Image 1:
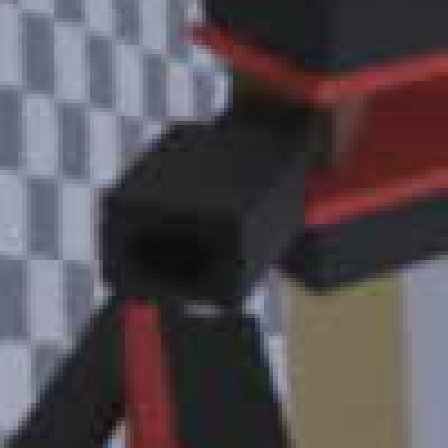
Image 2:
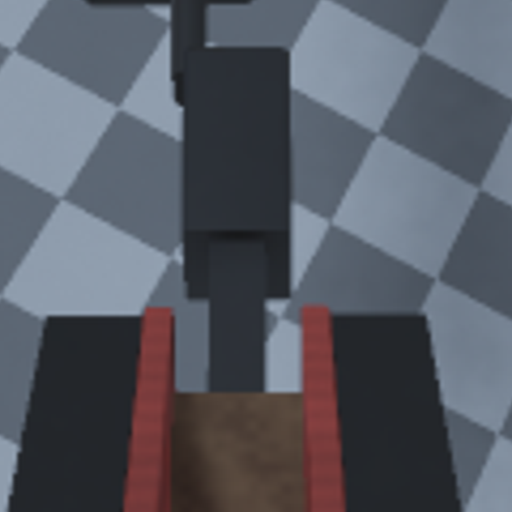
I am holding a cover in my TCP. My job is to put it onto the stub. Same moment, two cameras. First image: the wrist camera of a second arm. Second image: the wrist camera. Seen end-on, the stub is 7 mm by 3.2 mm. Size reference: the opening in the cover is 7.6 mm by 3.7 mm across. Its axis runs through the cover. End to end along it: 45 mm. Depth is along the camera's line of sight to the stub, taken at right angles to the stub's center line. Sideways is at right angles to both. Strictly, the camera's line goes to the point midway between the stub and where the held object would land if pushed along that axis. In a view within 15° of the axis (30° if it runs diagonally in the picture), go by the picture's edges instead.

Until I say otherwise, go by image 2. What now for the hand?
Tilt the cover's back end 4 degrees further from the camera, pivoting on its leading end. Shift the cover 4 mm to the left and 2 mm further from the camera. Then slide it straight on.
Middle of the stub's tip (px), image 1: (148, 299)
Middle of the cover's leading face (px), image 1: (170, 254)
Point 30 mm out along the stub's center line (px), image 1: (233, 163)
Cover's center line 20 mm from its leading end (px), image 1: (242, 166)
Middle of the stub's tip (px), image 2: (190, 89)
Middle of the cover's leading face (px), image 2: (237, 86)
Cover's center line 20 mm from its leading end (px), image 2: (237, 285)
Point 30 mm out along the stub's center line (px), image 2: (191, 404)
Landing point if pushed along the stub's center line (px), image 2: (237, 80)
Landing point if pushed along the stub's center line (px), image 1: (168, 257)
